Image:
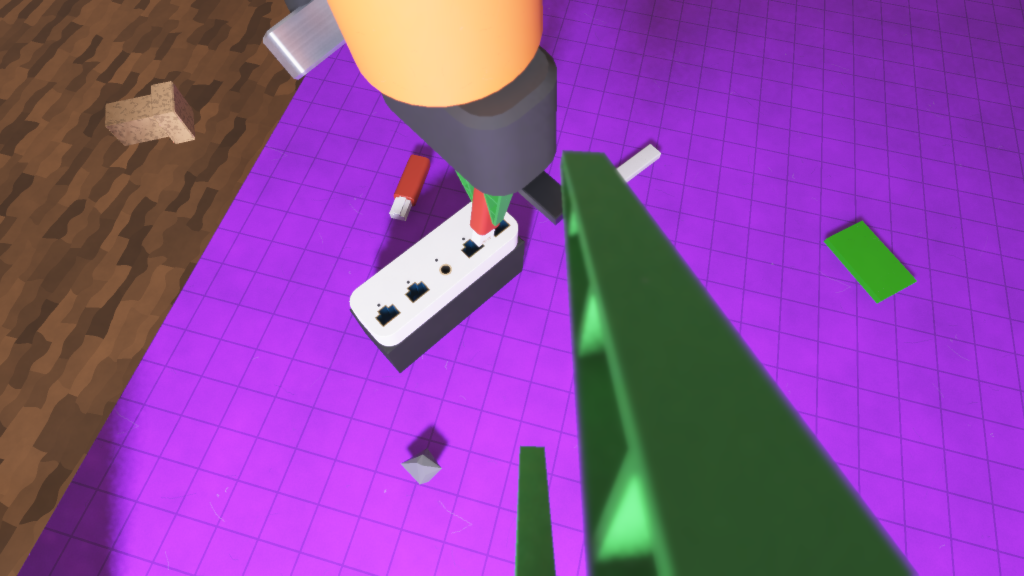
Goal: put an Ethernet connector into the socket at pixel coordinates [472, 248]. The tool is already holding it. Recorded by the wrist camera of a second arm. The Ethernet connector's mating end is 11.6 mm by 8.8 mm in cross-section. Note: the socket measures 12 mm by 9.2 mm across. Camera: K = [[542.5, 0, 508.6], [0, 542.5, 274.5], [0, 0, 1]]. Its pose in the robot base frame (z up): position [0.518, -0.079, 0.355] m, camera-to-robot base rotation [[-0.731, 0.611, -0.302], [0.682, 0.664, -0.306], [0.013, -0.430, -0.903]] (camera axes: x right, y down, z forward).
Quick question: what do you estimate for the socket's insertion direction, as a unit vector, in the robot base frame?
[0.00, 0.00, -1.00]
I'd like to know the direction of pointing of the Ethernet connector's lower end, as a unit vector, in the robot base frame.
[0.15, -0.02, -0.99]
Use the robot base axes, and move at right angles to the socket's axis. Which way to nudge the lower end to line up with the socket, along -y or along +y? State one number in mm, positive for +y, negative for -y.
-0.1
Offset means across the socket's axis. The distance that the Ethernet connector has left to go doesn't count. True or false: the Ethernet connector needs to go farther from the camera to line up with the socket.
False
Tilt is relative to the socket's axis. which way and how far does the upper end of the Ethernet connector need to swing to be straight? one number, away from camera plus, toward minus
-4°
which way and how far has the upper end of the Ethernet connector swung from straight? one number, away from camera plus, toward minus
+4°
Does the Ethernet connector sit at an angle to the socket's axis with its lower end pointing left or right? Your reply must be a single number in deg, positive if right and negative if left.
-7
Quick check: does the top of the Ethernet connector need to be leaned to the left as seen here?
Yes.
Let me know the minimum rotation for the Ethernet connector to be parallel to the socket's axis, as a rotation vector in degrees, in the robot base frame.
[1, 8, 0]
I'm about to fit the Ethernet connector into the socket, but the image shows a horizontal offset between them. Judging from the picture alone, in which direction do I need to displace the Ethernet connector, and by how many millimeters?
Left, 6.4 mm.
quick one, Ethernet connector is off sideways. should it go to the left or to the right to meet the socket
to the left
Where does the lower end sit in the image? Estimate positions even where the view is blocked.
(482, 238)
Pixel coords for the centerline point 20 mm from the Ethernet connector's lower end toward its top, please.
(485, 219)
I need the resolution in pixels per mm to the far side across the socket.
1.4
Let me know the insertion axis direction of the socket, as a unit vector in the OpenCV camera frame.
[-0.01, 0.43, 0.90]
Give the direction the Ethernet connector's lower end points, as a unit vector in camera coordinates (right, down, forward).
[-0.13, 0.50, 0.85]
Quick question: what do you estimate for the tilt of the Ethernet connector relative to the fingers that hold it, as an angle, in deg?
15
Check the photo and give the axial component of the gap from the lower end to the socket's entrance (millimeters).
2.5
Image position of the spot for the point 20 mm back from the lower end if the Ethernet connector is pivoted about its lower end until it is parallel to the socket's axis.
(481, 221)
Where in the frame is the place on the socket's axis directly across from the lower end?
(472, 246)
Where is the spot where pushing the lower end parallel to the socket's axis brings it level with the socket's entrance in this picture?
(482, 240)
